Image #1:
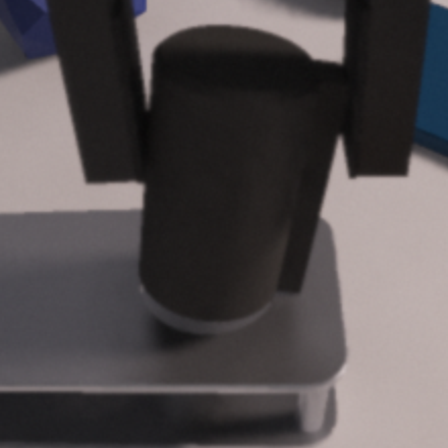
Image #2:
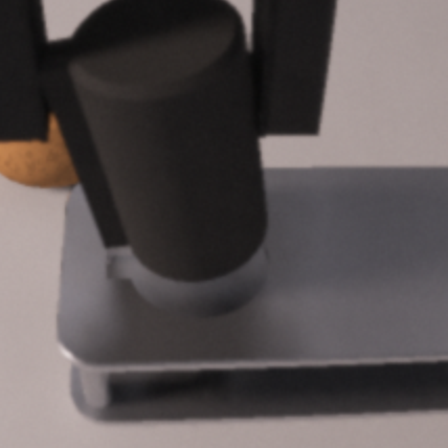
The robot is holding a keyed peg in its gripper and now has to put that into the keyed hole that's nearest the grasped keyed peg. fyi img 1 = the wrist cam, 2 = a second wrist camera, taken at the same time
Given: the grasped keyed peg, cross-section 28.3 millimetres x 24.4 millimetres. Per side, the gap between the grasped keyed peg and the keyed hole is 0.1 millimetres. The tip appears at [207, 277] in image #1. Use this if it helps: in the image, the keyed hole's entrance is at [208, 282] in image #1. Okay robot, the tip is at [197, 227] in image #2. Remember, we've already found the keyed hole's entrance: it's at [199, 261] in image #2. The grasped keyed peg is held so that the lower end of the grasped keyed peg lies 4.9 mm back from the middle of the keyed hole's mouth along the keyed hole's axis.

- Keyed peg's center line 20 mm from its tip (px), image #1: [220, 184]
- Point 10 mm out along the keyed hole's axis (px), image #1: [207, 242]
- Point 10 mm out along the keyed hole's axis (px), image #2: [198, 221]
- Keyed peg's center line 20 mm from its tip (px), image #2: [180, 147]
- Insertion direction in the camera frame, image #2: [0.13, 0.58, 0.81]
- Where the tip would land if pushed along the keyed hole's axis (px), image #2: [198, 246]
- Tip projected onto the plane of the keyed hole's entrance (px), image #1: [208, 296]
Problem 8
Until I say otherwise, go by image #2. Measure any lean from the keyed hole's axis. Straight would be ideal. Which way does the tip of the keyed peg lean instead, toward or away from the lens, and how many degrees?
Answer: Away from the lens, 5°
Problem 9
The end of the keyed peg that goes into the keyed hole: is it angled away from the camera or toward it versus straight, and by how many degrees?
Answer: Away from the camera, 5°
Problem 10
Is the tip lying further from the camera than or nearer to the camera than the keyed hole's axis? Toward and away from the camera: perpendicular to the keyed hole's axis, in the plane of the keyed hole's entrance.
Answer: Further
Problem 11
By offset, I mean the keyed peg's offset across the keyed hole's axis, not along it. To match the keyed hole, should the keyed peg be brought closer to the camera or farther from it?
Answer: Closer
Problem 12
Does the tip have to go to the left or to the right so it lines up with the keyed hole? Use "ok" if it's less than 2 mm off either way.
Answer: ok
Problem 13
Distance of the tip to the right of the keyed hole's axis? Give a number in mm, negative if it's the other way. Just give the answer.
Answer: -0.2
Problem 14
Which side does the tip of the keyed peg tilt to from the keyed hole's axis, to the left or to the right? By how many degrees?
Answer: Right, 7 deg
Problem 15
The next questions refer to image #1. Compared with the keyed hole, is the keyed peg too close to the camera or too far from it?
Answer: Too close
